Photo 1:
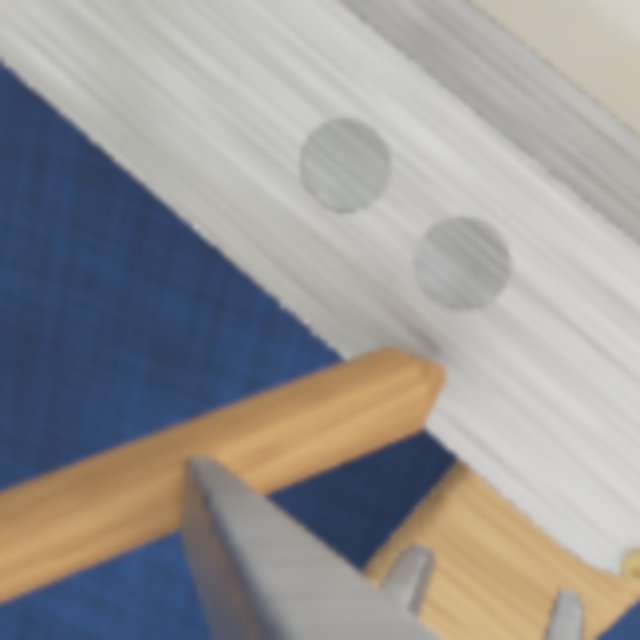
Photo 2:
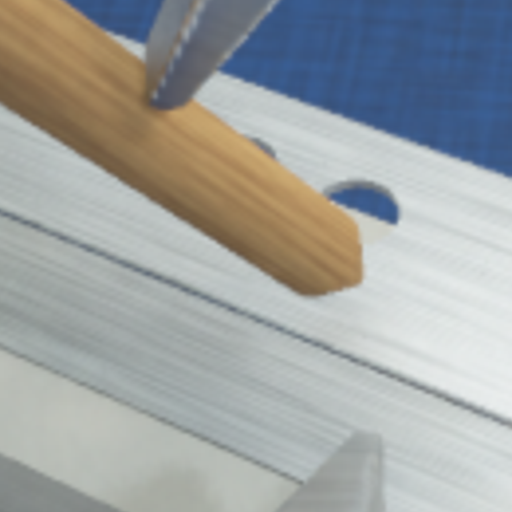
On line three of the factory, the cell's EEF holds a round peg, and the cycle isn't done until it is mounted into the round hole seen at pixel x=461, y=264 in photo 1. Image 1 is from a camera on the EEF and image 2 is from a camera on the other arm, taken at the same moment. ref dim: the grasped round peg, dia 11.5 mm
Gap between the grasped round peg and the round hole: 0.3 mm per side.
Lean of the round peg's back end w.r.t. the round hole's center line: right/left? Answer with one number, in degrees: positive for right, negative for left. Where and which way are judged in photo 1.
-32

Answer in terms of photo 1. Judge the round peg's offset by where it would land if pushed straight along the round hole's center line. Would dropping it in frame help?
No

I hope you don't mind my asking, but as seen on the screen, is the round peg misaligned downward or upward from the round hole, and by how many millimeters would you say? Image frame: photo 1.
Downward, 14 mm

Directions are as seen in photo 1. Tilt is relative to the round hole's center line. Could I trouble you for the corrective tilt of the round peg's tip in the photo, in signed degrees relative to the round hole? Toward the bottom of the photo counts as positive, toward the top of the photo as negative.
+8°

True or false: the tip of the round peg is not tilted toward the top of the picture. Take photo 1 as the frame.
False
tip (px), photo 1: (439, 373)
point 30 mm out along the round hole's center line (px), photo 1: (387, 339)
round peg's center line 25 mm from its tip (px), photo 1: (280, 436)
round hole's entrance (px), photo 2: (354, 212)
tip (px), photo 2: (355, 277)
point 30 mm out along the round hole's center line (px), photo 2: (332, 30)
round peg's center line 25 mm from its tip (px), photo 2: (222, 185)
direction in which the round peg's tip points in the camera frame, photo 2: [0.52, 0.32, 0.79]
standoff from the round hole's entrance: 0.3 cm
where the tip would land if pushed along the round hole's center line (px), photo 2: (357, 292)
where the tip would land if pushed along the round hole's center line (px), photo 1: (446, 365)
